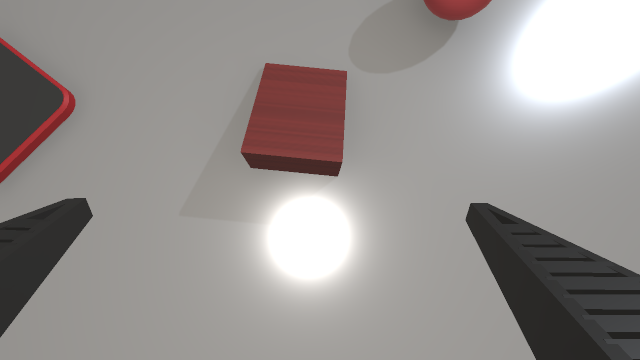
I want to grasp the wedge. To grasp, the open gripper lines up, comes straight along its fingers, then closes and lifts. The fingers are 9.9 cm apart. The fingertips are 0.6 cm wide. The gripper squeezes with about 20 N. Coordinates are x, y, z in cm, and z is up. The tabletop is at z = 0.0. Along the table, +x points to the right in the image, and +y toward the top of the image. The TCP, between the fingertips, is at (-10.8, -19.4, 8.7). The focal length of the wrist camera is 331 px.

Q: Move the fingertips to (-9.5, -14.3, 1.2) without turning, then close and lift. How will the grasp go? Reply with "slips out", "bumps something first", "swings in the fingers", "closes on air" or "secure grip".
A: secure grip

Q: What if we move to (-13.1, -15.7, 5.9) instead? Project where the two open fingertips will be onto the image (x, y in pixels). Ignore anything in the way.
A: (92, 120) and (361, 124)

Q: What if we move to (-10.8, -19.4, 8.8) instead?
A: (88, 207) and (468, 211)

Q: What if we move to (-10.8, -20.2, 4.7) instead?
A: (156, 246) and (421, 248)
